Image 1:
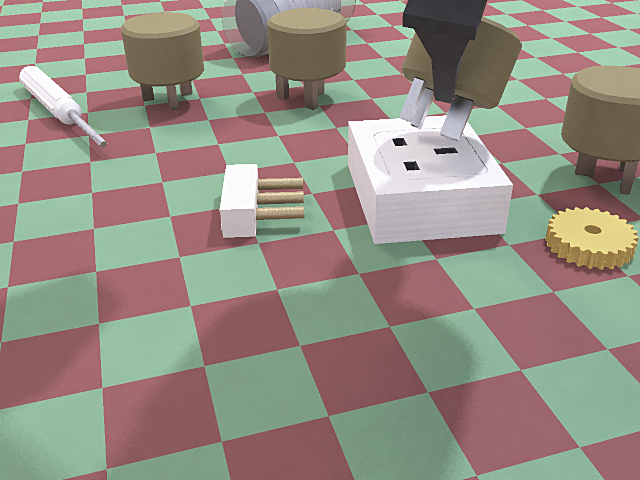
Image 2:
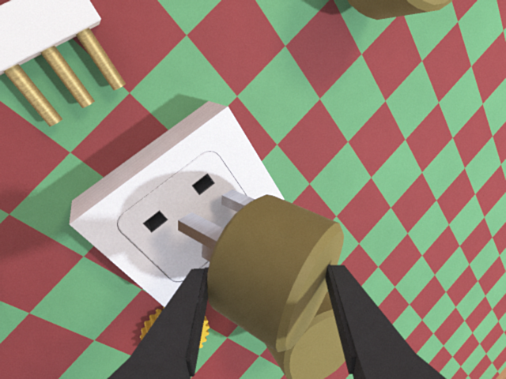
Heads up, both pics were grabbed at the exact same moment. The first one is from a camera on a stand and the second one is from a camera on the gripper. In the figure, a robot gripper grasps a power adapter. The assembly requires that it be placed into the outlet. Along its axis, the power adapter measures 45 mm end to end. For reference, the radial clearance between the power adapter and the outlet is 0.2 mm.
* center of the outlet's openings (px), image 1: (427, 152)
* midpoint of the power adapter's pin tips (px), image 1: (431, 131)
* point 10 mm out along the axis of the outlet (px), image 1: (429, 129)
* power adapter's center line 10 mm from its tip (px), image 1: (441, 108)
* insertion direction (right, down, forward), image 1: [0.01, 0.83, 0.56]
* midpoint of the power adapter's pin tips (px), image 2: (205, 229)
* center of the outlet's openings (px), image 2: (194, 219)
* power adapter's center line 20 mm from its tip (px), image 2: (250, 253)
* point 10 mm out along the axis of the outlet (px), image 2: (202, 230)
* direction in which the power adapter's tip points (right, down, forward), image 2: [-0.82, -0.35, 0.45]
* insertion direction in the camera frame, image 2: [-0.43, -0.32, 0.84]
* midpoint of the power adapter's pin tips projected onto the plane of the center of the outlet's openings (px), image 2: (198, 220)
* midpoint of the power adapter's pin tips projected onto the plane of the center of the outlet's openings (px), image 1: (430, 150)

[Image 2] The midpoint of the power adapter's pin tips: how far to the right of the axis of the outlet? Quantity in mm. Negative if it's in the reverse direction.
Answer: +2

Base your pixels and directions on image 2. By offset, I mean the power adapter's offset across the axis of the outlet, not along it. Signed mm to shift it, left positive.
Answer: 2 mm

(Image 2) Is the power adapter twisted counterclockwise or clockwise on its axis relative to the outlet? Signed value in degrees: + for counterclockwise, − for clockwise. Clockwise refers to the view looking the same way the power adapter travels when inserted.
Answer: -31

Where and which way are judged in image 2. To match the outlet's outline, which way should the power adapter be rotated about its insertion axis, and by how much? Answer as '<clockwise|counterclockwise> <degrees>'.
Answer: counterclockwise 31

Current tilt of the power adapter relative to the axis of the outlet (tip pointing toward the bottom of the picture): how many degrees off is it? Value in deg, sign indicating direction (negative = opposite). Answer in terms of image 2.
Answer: -10

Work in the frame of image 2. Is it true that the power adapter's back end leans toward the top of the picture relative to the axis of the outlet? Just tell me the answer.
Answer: no

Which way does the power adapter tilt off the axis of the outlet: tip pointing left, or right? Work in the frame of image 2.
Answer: left

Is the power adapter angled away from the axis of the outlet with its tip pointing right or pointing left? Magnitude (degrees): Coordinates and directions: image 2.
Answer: 30° left
